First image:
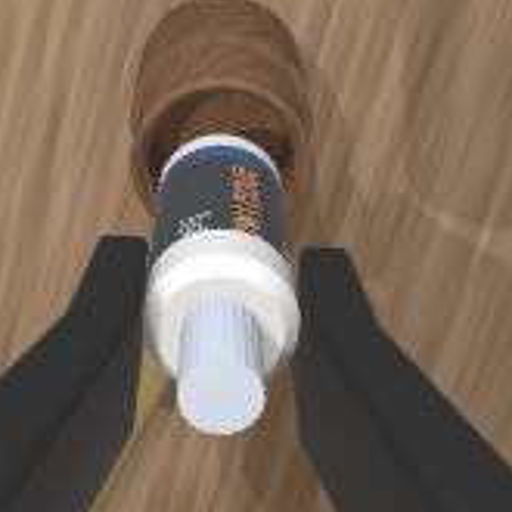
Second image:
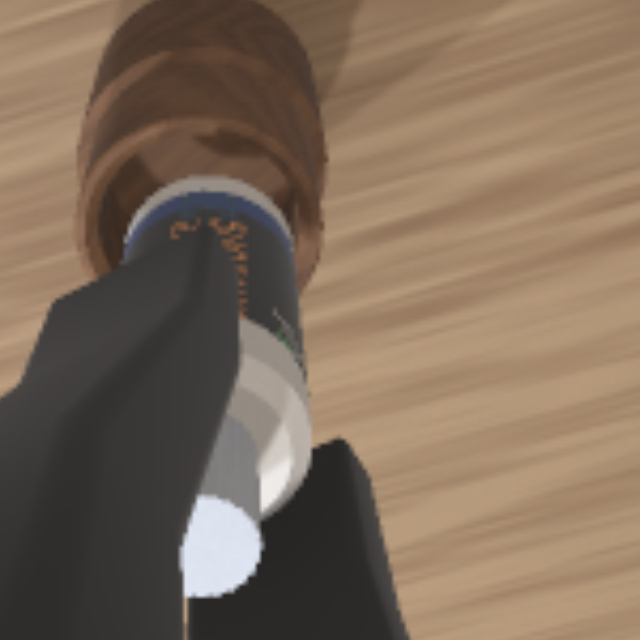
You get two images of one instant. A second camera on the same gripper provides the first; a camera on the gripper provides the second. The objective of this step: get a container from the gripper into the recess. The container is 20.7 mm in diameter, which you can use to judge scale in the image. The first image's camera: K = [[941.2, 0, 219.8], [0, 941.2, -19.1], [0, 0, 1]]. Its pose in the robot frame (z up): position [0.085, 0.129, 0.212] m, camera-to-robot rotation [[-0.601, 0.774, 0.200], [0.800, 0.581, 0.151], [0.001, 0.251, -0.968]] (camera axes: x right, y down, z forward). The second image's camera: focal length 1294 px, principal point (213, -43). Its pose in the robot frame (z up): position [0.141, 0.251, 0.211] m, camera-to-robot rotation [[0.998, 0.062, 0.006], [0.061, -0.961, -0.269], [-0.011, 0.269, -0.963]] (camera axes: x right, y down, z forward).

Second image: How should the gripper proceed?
It's lined up and straight, so guide it straight in.

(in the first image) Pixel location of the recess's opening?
(221, 165)

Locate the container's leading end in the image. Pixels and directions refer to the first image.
(220, 186)

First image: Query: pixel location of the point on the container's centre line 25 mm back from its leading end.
(220, 265)

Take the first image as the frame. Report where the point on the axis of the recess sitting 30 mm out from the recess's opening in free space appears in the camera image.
(221, 257)

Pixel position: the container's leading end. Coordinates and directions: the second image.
(209, 245)

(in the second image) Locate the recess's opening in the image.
(198, 232)

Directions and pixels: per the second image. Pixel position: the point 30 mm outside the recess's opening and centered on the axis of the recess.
(192, 367)

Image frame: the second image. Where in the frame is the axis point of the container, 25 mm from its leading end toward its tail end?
(206, 359)

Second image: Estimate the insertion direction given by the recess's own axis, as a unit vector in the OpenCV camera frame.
[0.01, -0.27, 0.96]

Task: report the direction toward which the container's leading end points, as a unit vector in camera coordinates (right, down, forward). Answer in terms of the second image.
[0.01, -0.27, 0.96]

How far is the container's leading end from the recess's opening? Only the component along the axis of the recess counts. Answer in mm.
4.6 mm

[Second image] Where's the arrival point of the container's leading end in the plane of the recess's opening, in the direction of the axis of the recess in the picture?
(210, 227)

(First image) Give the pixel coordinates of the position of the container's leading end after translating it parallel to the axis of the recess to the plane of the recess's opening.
(220, 173)
